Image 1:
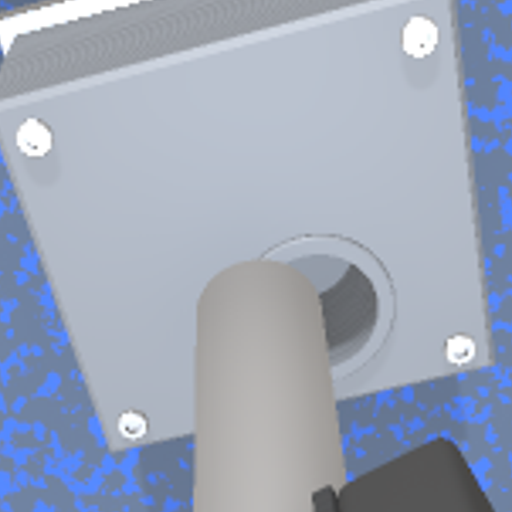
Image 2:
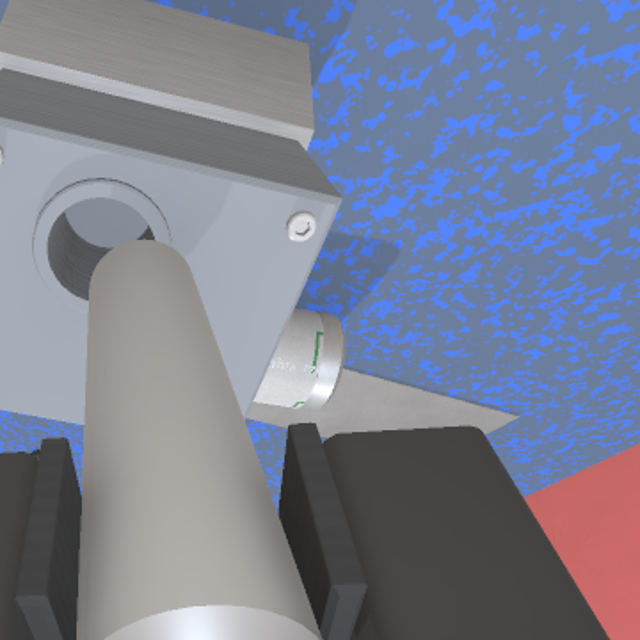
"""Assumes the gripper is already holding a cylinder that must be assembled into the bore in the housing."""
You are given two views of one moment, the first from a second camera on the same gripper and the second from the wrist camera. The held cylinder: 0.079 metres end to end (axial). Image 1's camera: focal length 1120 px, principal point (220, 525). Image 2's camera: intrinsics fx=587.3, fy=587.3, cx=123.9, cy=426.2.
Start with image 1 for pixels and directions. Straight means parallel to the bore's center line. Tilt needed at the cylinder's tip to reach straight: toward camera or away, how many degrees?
Away, 5°
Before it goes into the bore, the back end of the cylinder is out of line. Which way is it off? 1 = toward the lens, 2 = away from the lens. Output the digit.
2
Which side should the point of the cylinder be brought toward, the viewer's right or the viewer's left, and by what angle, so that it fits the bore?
The viewer's left, 3°
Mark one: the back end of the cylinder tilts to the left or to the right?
left
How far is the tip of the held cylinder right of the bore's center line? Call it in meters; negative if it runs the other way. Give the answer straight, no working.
-0.0083
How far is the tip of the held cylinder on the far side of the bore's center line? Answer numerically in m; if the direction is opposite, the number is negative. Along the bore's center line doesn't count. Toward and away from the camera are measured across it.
-0.0037
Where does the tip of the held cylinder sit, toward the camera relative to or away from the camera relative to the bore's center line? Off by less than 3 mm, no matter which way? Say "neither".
toward
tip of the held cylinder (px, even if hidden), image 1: (258, 308)
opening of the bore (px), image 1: (315, 314)
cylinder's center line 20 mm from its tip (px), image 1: (263, 385)
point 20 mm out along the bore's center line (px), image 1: (330, 379)
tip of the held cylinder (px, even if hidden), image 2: (141, 287)
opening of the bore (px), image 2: (101, 253)
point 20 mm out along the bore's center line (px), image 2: (93, 307)
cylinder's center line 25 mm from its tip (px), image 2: (151, 353)
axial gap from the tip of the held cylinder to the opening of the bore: 0.0018 m
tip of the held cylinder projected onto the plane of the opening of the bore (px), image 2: (141, 283)
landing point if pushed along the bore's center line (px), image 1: (257, 303)
